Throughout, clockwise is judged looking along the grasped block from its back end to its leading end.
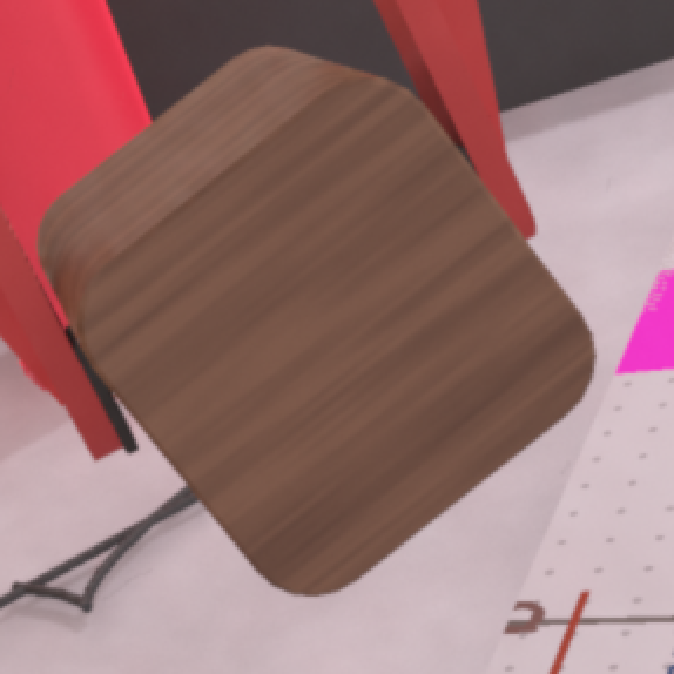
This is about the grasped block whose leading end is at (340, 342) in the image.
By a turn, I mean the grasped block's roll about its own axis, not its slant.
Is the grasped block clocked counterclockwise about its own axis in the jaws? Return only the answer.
No
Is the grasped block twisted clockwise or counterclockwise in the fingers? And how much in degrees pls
Clockwise, 11 degrees
